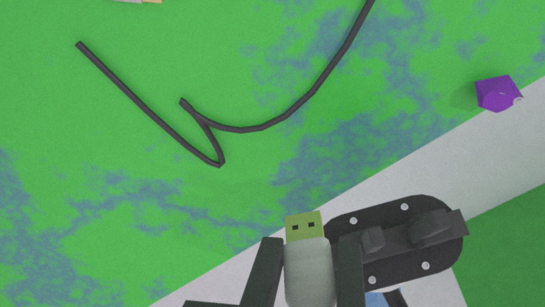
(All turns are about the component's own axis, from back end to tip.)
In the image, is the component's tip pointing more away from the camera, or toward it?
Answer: Away

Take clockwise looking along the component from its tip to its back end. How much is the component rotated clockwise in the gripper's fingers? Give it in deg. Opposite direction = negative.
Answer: 9.9

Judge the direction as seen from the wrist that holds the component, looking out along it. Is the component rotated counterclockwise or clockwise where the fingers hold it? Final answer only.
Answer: Counterclockwise
